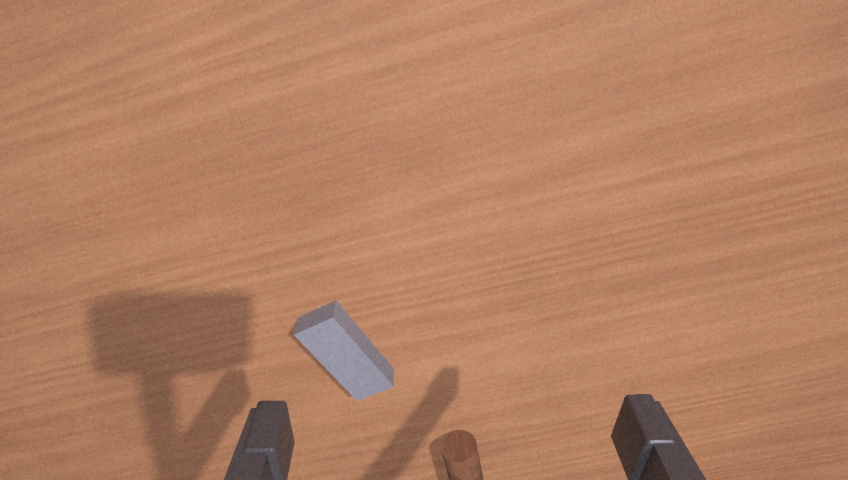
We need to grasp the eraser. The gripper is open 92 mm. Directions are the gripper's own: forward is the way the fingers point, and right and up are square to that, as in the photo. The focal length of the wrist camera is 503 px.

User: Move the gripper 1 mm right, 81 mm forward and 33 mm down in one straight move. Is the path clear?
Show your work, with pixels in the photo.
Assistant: Path of the gripper's tip: (456, 418) to (438, 313)
Height above the table: 86 mm to 6 mm
After 81 mm, a finger hits the eraser at (333, 334).
Answer: No
